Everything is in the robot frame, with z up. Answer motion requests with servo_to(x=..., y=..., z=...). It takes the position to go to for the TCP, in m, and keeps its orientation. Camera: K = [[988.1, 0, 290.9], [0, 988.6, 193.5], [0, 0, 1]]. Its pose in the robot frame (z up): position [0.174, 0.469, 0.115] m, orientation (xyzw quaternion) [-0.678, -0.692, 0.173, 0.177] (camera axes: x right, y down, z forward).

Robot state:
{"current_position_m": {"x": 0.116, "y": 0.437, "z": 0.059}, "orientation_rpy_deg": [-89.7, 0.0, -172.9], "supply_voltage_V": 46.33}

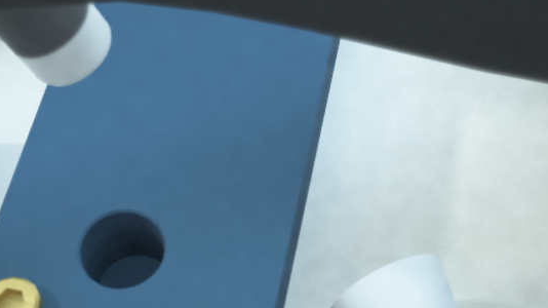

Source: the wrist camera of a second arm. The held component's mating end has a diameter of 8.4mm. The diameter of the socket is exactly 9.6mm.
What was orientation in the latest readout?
[-89.7, 0.0, -172.9]
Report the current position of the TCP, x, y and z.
{"x": 0.116, "y": 0.437, "z": 0.059}
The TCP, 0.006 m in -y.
servo_to(x=0.116, y=0.431, z=0.059)
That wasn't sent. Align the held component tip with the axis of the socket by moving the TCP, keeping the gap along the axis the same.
servo_to(x=0.125, y=0.439, z=0.059)
